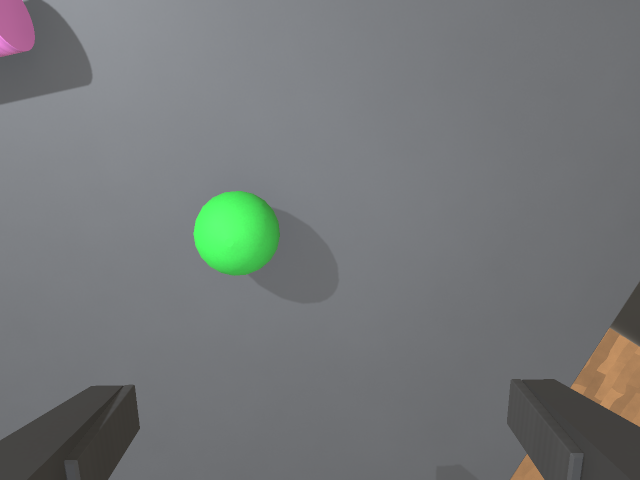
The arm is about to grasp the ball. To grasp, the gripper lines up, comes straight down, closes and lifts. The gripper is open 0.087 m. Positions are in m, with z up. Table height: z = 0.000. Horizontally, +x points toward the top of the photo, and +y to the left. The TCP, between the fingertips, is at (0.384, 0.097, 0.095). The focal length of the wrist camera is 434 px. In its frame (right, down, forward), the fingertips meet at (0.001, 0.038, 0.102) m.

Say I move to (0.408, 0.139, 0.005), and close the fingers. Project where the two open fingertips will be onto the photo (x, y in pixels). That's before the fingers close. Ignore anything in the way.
(120, 229) and (325, 226)

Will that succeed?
Yes
